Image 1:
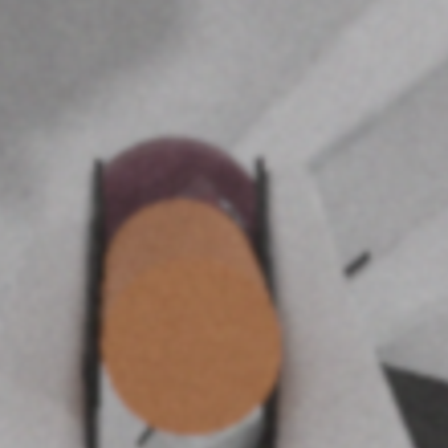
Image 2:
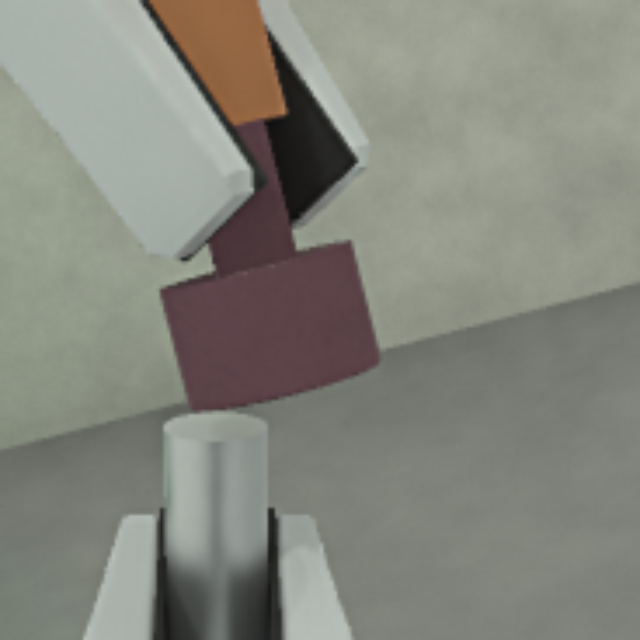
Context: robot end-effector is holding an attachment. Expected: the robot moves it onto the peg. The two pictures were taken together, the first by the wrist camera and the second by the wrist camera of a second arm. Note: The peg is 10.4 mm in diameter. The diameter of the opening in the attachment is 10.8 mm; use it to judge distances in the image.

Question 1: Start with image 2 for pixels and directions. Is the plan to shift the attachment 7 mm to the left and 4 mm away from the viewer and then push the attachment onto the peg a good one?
Not yet. Tilt the attachment's tail end 14° to the right and 9° toward the viewer, pivoting on its leading end. Then make that move, and push it straight on.
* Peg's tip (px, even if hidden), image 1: (184, 319)
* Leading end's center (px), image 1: (173, 233)
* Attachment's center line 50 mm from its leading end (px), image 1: (188, 326)
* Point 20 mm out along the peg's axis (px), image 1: (184, 297)
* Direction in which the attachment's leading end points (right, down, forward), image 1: [-0.04, -0.02, 1.00]
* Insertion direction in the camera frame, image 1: [-0.01, 0.26, 0.96]
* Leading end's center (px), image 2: (285, 385)
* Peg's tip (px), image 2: (215, 426)
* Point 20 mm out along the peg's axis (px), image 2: (212, 228)
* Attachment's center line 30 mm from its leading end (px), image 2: (209, 83)
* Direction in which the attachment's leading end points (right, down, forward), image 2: [0.25, 0.97, 0.07]
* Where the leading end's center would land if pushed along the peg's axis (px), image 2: (286, 437)
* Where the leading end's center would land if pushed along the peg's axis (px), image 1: (173, 240)

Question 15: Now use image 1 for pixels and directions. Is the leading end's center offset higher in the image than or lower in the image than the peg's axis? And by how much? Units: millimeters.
Higher, 8 mm

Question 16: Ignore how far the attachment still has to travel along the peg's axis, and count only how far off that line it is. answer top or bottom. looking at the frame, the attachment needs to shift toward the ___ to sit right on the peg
bottom
